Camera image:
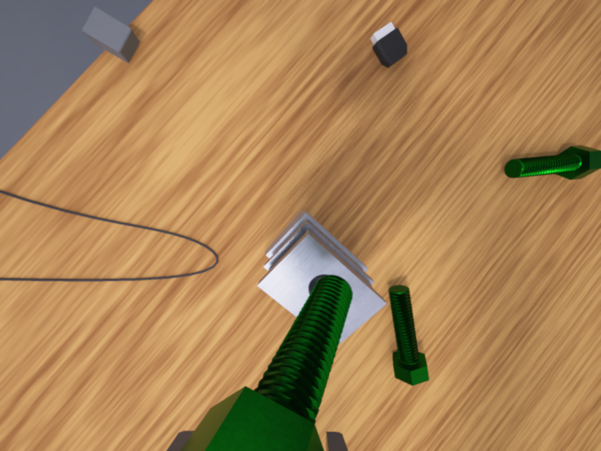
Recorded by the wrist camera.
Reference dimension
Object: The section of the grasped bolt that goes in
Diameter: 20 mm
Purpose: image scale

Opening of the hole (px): (324, 288)
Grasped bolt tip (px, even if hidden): (334, 290)
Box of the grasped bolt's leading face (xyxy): [317, 275, 351, 305]
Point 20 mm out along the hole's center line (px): (327, 306)
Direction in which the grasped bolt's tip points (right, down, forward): [0.35, -0.30, 0.89]
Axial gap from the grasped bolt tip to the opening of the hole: 30 mm
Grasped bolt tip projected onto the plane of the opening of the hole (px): (327, 266)

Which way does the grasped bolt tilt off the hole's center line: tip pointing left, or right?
Right

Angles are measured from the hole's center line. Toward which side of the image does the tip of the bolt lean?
Right

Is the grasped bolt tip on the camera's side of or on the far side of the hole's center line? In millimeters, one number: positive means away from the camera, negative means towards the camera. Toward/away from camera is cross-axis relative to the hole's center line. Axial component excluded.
-15
